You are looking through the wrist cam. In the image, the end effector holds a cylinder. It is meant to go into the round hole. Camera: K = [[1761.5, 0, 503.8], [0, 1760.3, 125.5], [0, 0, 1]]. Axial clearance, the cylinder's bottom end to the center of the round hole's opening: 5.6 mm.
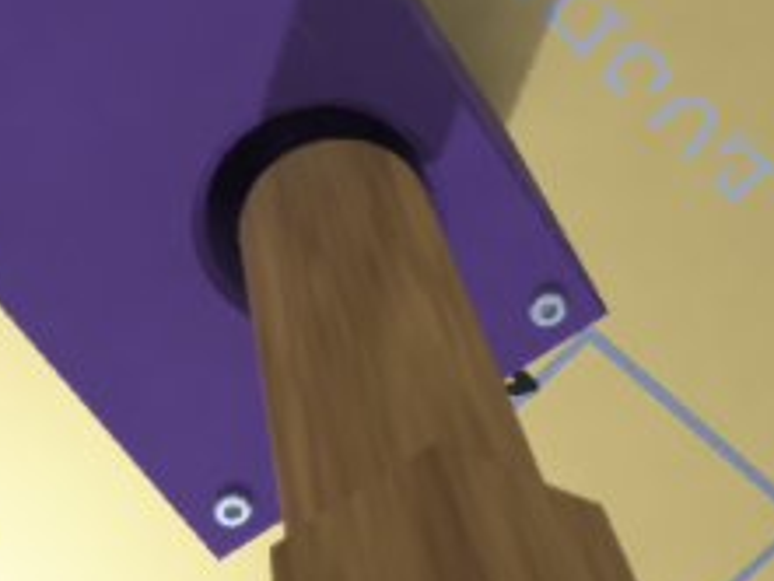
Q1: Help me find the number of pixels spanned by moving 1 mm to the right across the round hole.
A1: 9.4
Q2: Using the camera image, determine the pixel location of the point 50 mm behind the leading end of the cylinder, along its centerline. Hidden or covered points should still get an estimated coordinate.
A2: [406, 481]
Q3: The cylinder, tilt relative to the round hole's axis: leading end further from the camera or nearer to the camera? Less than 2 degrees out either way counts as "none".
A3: none
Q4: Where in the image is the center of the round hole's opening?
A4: [321, 218]
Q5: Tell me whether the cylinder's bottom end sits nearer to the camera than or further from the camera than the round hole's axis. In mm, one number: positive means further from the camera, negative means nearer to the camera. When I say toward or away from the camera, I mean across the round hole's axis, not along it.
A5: -2
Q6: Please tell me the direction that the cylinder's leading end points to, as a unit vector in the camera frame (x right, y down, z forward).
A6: [-0.20, -0.35, 0.91]
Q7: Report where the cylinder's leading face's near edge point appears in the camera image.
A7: [316, 151]
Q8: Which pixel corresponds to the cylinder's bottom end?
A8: [335, 222]
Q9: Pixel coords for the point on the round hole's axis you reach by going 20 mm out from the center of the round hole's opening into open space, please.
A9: [343, 302]
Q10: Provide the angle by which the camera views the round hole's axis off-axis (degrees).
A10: 24.9 degrees
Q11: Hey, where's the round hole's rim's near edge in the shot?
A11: [293, 114]
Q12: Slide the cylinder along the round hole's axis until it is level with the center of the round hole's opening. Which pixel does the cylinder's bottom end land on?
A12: [329, 200]
